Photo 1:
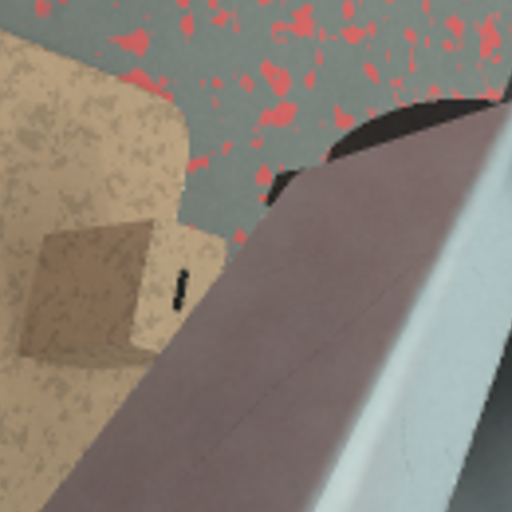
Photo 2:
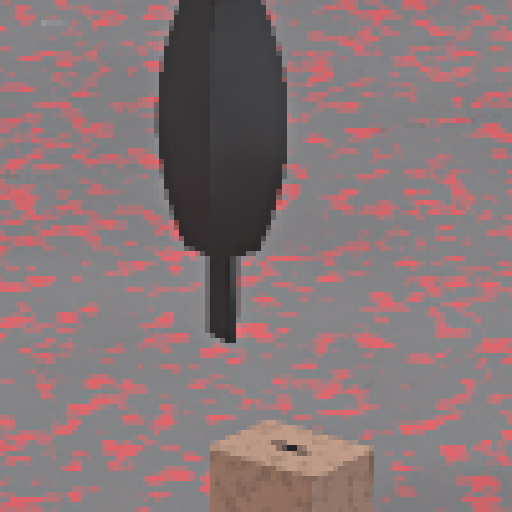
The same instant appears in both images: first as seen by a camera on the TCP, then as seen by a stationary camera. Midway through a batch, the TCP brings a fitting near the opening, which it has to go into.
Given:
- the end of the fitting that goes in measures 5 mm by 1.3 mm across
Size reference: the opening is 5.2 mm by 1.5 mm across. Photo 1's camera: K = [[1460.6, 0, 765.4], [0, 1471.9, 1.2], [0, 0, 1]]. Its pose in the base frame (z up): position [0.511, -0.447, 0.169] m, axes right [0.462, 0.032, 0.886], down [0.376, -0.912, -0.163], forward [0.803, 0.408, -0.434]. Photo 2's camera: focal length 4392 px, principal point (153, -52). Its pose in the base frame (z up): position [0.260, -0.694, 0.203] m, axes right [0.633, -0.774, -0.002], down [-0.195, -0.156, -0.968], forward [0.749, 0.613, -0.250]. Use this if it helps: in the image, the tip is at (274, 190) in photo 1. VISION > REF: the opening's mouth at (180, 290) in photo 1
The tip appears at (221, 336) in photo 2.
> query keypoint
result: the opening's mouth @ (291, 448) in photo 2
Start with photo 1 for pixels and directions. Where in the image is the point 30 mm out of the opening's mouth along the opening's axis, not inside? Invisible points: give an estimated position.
(368, 269)

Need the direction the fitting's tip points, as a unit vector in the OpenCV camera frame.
[-0.89, 0.16, 0.43]

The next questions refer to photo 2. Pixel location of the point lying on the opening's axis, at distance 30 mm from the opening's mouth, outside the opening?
(292, 197)

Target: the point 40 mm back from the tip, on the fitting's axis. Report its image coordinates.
(222, 2)

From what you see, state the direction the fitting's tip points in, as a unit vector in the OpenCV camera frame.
[0.00, 0.97, 0.25]

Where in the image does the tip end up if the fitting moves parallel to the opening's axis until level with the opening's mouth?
(221, 417)

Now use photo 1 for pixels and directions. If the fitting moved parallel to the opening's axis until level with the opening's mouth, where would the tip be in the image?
(216, 198)

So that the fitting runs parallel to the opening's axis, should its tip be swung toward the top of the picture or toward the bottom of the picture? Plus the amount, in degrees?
Hard to tell from this view: probably between 3 degrees up and 26 degrees down. A closer look or another angle would help.

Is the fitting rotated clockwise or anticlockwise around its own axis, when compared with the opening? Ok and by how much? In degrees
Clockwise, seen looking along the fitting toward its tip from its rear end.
Hard to tell from this view: somewhere between 28 degrees clockwise and 0 degrees. I'd look again from closer, or from another side.

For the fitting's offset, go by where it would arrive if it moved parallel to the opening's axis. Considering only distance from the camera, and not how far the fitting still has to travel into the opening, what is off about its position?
It is too far from the camera

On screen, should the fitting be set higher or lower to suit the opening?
lower

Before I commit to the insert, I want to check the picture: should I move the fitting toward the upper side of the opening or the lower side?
Move it toward the lower side in the picture.

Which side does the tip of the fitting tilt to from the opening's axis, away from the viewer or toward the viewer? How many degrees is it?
Hard to tell from this view: somewhere between 15 degrees toward and 15 degrees away. A closer look or another angle would help.

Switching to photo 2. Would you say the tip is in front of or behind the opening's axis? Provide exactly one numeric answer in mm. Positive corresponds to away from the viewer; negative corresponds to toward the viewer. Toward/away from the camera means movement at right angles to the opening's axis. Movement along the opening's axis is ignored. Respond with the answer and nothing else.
9.7

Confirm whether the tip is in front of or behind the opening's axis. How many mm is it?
Behind, 9.7 mm

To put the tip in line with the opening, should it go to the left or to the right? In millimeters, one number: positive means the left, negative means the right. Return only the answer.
-8.0
